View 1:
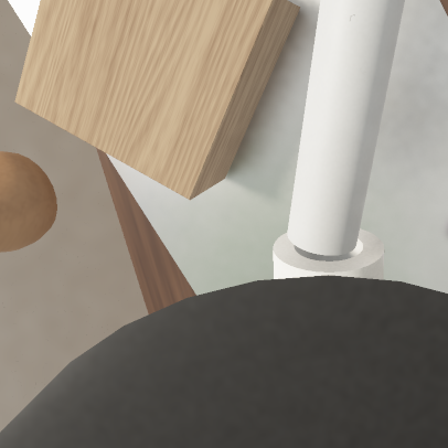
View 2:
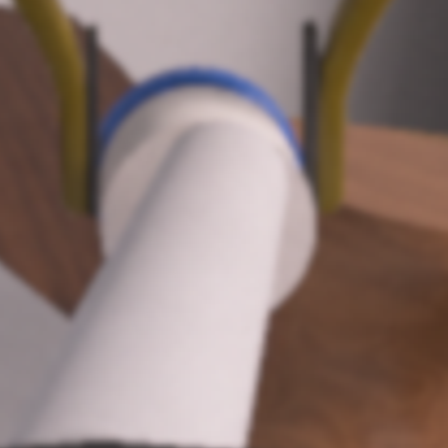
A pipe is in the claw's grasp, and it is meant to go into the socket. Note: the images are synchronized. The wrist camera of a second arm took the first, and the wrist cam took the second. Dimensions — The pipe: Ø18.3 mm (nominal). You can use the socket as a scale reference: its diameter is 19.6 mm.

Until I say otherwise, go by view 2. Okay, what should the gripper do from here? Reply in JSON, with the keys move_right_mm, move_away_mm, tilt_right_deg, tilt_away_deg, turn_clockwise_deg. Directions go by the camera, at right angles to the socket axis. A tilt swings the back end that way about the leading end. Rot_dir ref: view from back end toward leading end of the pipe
{"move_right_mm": -3.6, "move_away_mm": 7.4, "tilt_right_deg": 8, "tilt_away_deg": 5, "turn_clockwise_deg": 0}
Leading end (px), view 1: [322, 237]
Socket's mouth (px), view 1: [328, 245]
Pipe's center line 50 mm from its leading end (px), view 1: [355, 40]
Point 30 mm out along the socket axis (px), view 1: [329, 141]
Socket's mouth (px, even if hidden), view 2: [208, 226]
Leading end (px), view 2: [222, 183]
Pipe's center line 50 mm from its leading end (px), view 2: [188, 279]
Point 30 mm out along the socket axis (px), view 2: [224, 295]
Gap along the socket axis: 0.6 cm
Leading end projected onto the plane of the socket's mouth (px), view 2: [219, 172]
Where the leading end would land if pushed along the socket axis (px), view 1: [322, 258]

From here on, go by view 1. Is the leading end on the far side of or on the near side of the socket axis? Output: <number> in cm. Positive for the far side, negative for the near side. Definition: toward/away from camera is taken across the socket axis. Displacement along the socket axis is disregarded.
-0.8

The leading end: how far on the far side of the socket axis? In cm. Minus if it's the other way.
-0.8
